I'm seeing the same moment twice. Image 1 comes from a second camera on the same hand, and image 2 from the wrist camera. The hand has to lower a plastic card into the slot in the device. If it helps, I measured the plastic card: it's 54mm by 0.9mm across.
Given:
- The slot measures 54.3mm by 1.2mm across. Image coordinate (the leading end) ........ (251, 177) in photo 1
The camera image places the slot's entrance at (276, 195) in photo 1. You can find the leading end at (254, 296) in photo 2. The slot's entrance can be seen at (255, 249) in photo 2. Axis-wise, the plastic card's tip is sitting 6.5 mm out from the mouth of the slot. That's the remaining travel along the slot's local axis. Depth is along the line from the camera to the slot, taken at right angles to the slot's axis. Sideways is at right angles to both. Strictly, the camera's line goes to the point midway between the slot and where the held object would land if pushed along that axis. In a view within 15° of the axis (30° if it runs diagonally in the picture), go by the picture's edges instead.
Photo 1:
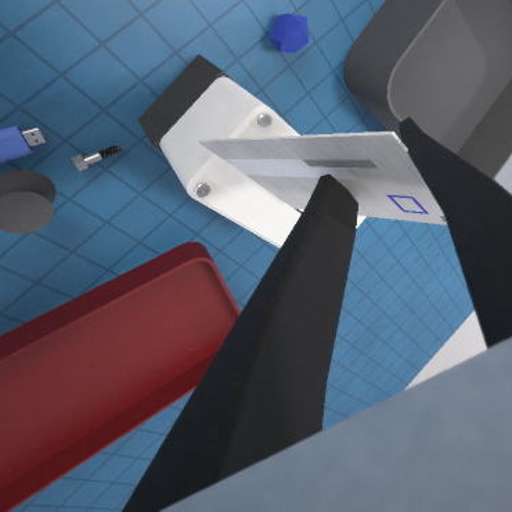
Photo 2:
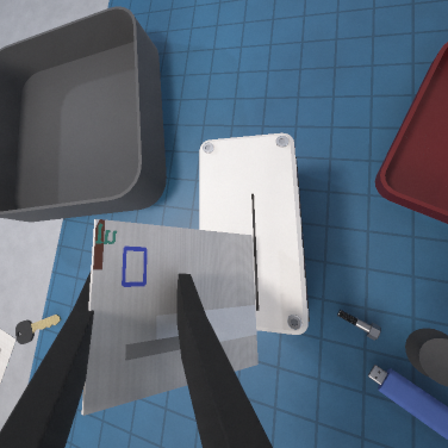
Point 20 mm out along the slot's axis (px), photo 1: (296, 216)
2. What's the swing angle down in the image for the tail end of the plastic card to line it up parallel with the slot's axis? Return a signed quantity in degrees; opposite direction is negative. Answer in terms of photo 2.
0
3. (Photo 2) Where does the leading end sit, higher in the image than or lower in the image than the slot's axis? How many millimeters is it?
Lower, 21 mm
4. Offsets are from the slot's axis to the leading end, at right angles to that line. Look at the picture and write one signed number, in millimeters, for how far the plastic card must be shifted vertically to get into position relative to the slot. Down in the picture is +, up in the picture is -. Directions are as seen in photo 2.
-21 mm
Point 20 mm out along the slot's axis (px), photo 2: (249, 247)
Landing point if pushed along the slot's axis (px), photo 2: (256, 295)
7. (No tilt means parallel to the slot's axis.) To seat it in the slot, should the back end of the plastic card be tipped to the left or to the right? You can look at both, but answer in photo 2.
right
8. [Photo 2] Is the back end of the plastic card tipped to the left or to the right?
left
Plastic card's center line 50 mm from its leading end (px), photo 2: (174, 303)
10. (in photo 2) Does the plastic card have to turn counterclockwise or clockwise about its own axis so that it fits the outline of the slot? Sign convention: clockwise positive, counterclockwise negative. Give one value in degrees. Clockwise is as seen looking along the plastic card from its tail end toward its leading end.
0
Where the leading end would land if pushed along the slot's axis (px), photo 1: (245, 171)
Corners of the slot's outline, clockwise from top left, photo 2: (251, 195), (254, 195), (259, 308), (256, 308)
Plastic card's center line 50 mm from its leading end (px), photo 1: (342, 182)
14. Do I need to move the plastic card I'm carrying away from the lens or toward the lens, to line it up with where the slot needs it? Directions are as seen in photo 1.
I need to move it away from the lens.
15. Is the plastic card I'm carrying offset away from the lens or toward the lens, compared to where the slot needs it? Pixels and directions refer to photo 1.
It's offset toward the lens.
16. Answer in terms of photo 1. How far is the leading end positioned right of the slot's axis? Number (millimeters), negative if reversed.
-3
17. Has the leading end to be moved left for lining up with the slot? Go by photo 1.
No
